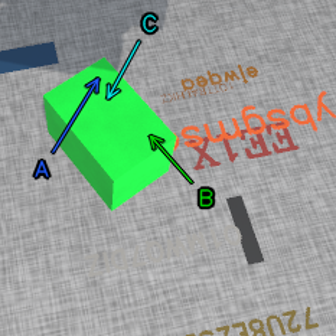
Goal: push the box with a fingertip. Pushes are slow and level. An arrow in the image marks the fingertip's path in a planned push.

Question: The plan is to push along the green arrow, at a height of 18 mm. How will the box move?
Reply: It slides, and turns counterclockwise by about 25° (seen from above).
